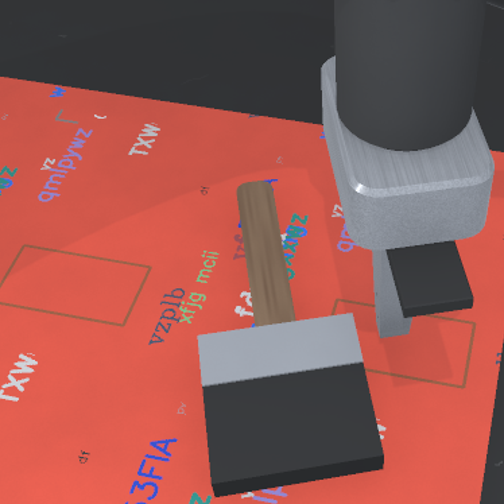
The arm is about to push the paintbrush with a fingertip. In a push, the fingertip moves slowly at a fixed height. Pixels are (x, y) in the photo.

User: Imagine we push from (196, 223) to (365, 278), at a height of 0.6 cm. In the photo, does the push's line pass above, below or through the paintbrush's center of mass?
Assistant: Above it

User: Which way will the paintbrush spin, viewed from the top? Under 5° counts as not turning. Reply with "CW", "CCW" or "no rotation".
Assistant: CW
